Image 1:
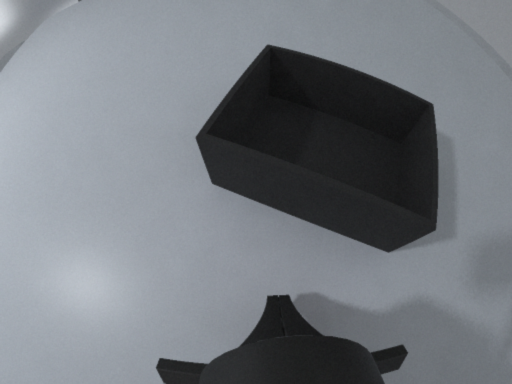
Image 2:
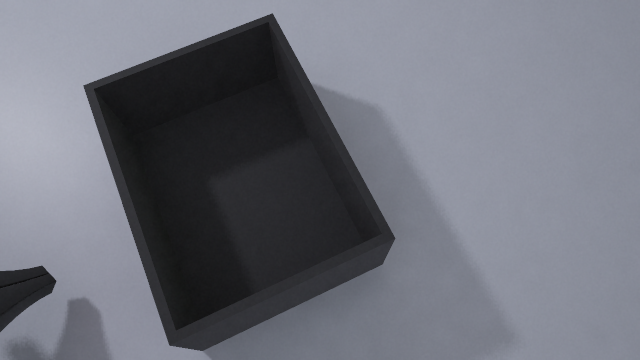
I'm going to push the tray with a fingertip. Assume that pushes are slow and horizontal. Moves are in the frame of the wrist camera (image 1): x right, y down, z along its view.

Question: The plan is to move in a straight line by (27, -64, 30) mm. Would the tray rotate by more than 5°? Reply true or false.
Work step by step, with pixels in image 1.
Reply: The push goes from (277, 300) to (318, 178).
In image 1, it goes mostly up.
The center of mass is at (328, 144). Projected to the push's height, it's at (327, 148).
The push's line passes through the center of mass.
Pushing up, through the center of mass, slides it with almost no turn.
Answer: false

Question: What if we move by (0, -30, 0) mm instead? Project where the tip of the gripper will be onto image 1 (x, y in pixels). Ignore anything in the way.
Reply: (279, 244)

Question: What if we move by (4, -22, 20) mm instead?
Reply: (283, 249)
